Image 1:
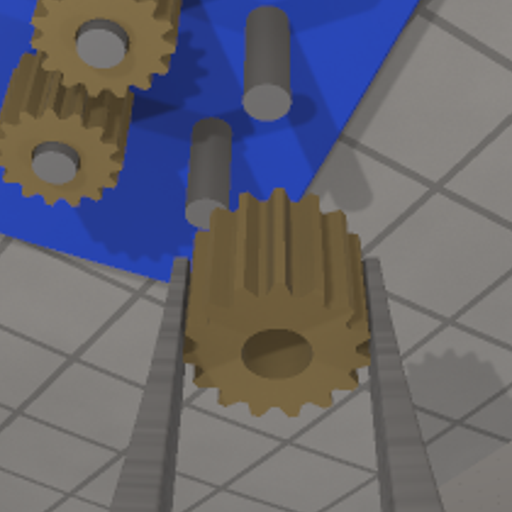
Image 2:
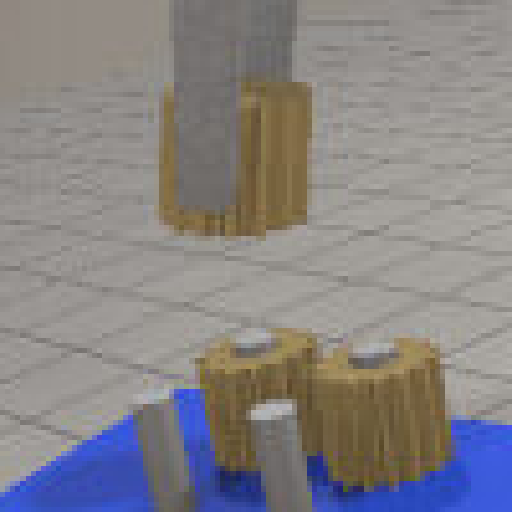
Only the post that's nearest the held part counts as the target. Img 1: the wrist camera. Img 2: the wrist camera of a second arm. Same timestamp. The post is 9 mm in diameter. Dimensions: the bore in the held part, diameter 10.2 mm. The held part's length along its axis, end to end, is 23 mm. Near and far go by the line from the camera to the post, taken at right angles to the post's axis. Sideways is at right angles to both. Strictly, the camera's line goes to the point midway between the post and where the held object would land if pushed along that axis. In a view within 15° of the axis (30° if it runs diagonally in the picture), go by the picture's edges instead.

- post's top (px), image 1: [267, 102]
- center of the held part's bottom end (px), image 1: [277, 256]
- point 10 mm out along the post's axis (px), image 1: [266, 138]
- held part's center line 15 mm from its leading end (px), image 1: [277, 318]
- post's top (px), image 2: [271, 410]
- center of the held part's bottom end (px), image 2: [233, 216]
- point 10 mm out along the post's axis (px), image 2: [262, 360]
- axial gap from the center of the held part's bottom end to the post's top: 3.8 cm
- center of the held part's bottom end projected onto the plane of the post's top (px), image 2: [267, 413]
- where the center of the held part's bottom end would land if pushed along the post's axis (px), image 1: [276, 103]
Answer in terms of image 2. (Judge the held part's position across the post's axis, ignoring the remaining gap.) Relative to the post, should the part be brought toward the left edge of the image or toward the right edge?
It should be brought toward the right edge.
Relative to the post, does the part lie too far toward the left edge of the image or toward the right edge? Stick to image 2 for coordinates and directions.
It lies too far toward the left edge.
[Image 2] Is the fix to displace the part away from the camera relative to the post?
Yes
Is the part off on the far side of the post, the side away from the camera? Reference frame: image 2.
No
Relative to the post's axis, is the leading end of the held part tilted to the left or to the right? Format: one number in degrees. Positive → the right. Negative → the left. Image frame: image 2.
-9.3
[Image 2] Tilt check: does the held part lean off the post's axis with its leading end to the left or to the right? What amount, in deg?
9.3 degrees left
